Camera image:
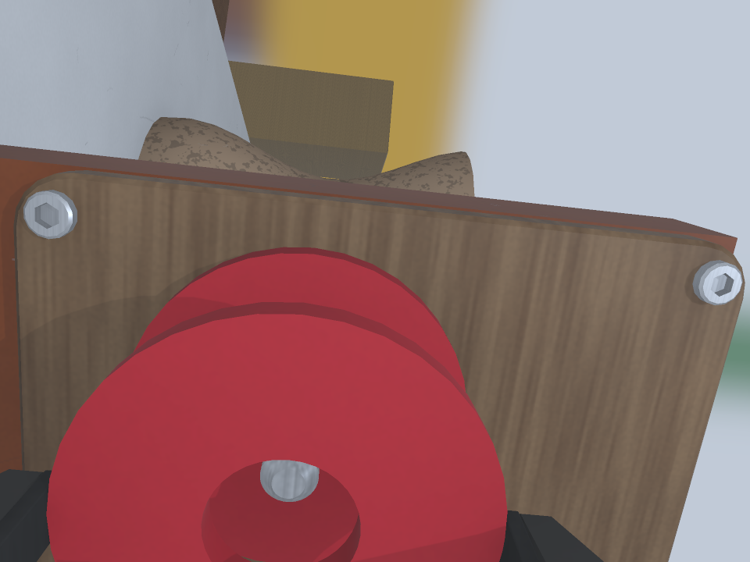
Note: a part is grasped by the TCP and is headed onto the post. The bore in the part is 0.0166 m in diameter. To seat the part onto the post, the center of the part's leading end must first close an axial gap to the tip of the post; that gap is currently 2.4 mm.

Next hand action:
It's lined up and straight, so guide it straight on.
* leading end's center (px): (285, 505)
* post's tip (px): (288, 484)
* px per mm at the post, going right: 8.8
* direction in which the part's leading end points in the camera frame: [-0.04, -0.25, 0.97]
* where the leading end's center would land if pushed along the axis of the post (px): (286, 492)
